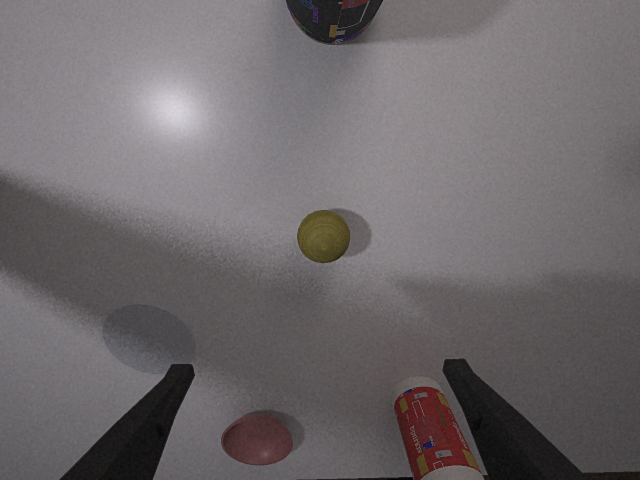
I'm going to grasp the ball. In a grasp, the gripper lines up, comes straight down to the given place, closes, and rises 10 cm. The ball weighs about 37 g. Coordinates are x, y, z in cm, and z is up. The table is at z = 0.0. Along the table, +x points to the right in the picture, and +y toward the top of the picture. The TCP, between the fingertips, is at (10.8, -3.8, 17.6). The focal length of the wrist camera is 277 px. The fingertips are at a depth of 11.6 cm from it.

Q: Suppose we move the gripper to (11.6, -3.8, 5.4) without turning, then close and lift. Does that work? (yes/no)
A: no

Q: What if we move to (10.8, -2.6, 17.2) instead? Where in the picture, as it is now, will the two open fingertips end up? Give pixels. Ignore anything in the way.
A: (193, 340) and (443, 336)

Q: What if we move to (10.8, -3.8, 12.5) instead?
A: (229, 299) and (406, 296)

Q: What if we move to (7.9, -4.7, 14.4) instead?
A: (166, 334) and (360, 330)

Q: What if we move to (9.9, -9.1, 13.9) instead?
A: (218, 384) and (388, 381)

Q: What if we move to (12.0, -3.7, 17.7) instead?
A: (221, 369) and (471, 364)

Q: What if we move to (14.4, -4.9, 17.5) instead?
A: (281, 384) and (516, 379)

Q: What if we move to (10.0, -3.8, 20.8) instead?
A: (127, 452) and (460, 445)

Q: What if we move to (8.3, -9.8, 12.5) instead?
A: (201, 375) and (357, 372)
